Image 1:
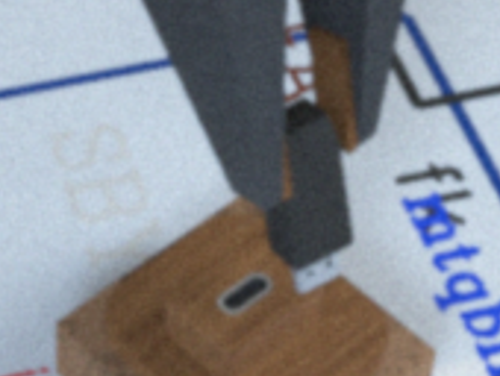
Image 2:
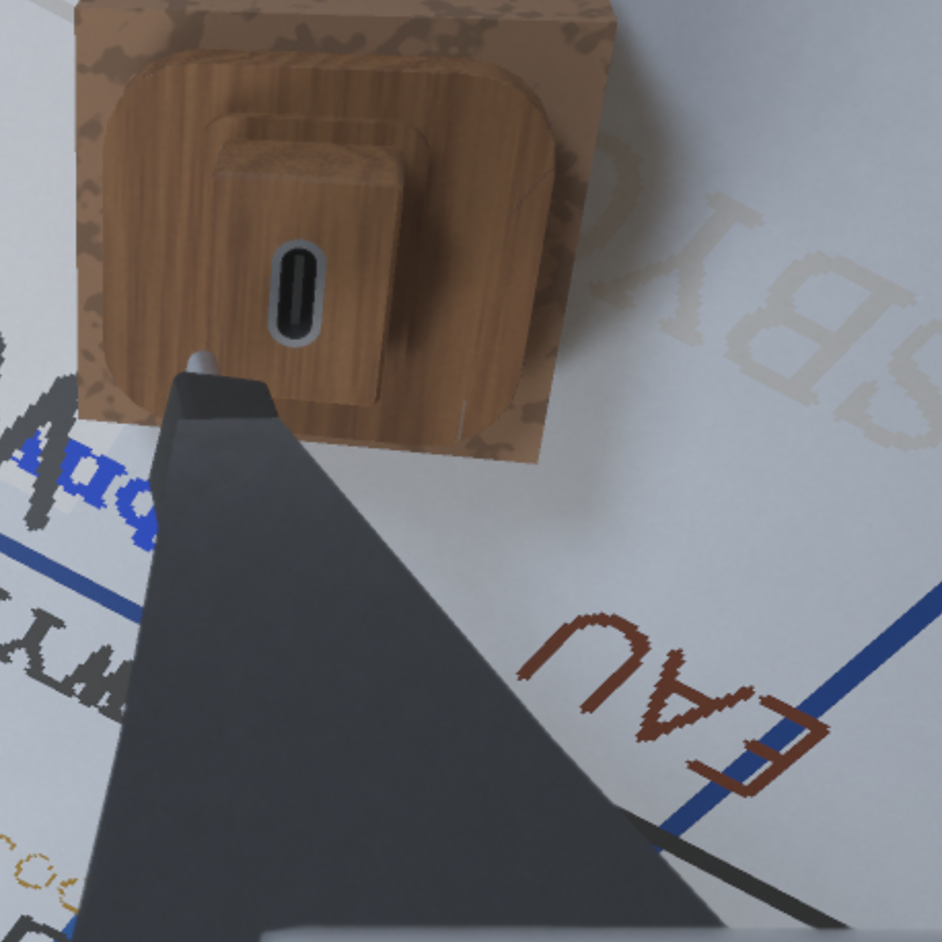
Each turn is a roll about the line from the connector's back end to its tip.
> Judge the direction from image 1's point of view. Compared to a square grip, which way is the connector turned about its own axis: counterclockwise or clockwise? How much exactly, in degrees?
Clockwise, 11 degrees

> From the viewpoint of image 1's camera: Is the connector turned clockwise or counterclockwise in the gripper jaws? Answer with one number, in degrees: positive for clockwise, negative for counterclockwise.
11

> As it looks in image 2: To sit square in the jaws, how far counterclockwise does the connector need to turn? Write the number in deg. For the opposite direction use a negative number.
11
